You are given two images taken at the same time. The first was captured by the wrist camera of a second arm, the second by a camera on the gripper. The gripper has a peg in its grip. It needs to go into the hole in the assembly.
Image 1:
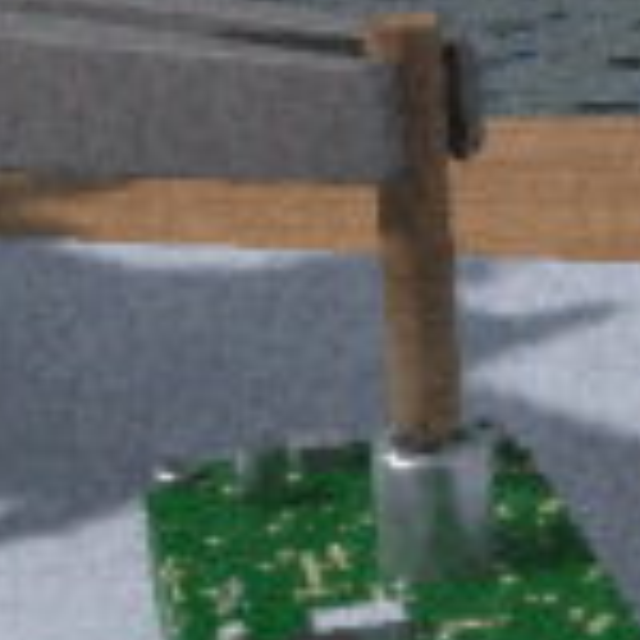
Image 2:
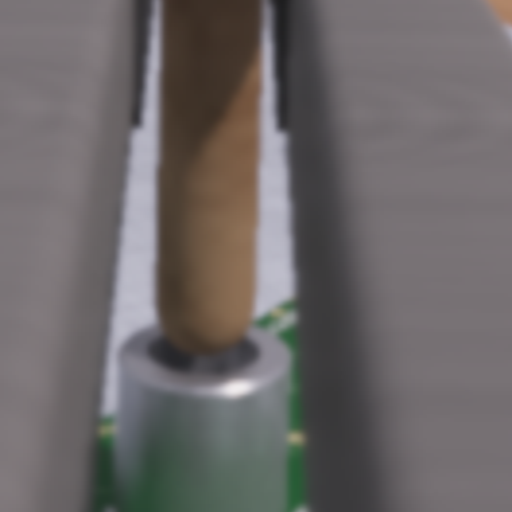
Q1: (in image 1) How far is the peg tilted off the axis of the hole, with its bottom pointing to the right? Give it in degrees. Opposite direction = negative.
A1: -0.1
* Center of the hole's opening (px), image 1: [429, 439]
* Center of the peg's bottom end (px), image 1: [428, 438]
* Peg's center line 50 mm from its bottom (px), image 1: [402, 29]
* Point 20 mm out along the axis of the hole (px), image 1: [419, 282]
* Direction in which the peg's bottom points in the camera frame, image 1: [0.08, 0.90, 0.42]
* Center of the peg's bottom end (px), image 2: [203, 349]
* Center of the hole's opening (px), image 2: [203, 351]
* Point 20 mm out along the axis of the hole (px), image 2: [209, 119]
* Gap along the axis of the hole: 0.2 mm
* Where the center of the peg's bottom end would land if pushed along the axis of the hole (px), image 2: [203, 351]
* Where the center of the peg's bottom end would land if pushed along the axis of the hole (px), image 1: [428, 439]
